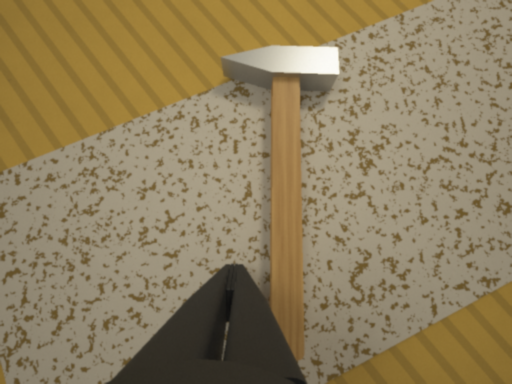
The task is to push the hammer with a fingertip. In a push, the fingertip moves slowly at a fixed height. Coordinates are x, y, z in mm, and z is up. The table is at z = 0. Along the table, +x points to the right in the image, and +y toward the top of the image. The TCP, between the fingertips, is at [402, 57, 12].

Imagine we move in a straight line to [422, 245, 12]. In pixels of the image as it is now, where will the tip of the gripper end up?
[263, 22]

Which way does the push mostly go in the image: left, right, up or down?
up

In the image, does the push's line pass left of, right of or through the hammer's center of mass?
Left of it

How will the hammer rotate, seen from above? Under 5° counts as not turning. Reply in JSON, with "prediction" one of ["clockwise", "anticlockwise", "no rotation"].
{"prediction": "clockwise"}
